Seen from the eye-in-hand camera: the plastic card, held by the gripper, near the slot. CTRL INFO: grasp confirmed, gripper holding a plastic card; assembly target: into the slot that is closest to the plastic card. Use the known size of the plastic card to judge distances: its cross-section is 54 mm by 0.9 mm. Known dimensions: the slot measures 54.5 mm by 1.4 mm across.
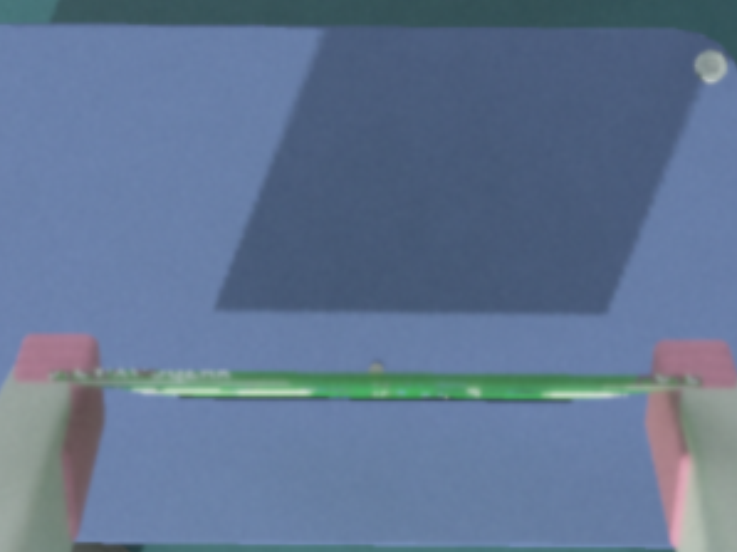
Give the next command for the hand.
It's lined up and straight, so guide it straight in.
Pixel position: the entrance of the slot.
(375, 395)
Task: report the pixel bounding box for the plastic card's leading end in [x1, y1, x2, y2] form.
[182, 388, 568, 398]
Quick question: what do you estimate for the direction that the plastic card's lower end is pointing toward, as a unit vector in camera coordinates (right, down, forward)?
[0.00, 0.06, 1.00]
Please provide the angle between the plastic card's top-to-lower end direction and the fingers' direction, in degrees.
36°
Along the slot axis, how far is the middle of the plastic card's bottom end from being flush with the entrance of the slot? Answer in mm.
Unclear from nearly end-on: about 0 to 19 mm. A look from the side would help.
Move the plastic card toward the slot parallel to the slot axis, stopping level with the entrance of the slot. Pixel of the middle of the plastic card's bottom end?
(375, 394)
